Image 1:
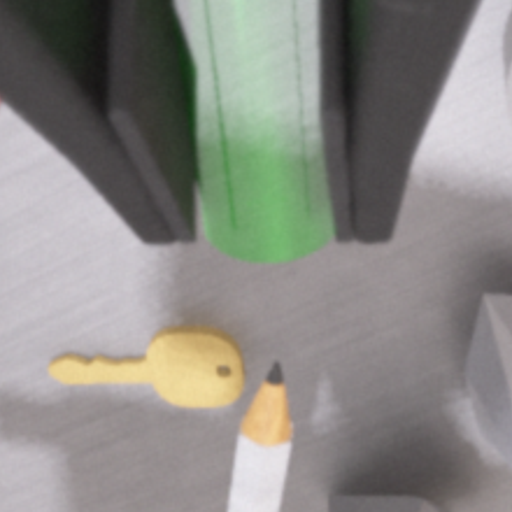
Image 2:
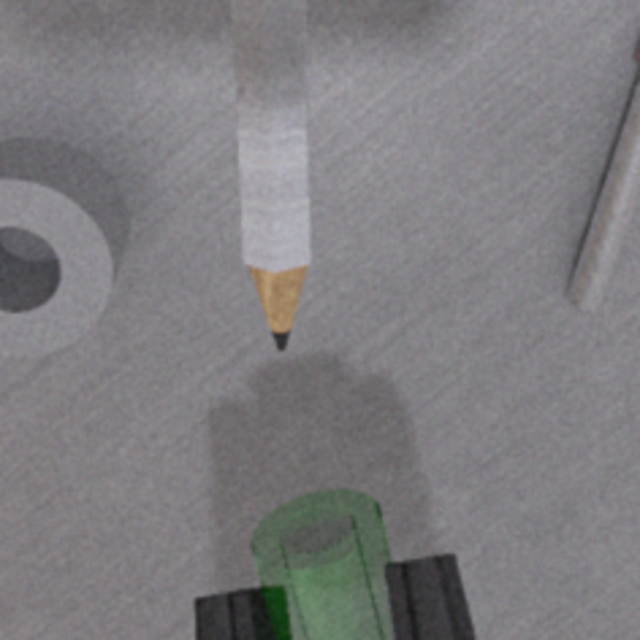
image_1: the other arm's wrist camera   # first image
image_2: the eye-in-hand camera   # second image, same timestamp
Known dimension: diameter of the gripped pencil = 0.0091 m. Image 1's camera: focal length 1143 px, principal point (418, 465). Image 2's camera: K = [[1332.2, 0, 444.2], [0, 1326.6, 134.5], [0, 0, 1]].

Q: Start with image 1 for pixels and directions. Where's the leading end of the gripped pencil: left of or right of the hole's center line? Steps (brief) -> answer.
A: Leading end at (277, 363), hole at (271, 222)
Gap along the axis ≈ 25.2 mm
Pushed straight in, it lands at (262, 219)
Its miss has a component of 8.2 px left
Scale that way ≈ 7.77 px/mm
Offset = 8.2 / 7.77 = 1.1 mm
=> left
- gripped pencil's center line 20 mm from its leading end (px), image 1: (260, 461)
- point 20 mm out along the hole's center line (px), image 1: (282, 340)
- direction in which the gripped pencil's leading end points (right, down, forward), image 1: [0.21, -0.71, -0.67]
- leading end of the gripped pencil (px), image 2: (281, 350)
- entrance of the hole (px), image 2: (316, 527)
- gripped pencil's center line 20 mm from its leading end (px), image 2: (276, 201)
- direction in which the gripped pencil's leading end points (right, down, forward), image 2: [-0.01, 0.93, 0.35]
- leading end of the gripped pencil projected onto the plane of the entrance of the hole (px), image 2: (325, 522)
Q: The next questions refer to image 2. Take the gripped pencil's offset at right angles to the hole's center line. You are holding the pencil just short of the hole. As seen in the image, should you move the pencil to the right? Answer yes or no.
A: No
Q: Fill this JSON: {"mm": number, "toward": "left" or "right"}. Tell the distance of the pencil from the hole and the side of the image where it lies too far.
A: {"mm": 1.3, "toward": "right"}
